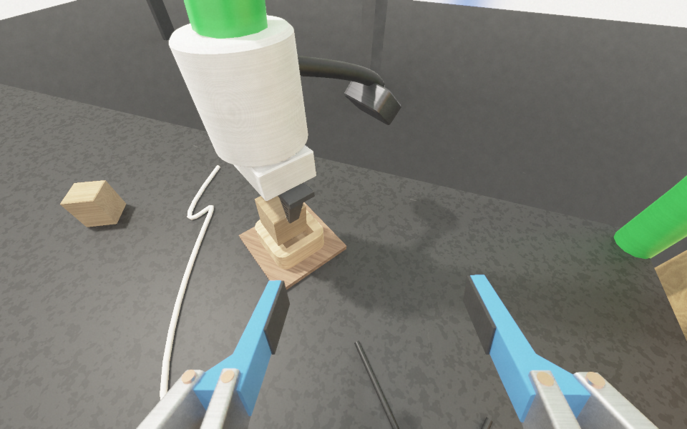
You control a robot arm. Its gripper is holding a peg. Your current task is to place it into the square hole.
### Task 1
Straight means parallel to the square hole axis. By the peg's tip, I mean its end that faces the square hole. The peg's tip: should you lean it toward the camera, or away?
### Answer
toward

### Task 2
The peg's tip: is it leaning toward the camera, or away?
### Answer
away

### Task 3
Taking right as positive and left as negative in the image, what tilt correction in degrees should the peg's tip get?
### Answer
3°

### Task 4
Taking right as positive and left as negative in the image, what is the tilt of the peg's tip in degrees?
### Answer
-3°

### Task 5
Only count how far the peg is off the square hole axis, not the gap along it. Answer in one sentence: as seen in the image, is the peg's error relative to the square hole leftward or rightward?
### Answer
Its error is leftward.

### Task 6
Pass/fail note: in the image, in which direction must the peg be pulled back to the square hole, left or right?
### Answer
Right

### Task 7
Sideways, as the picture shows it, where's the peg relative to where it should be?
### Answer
Too far left
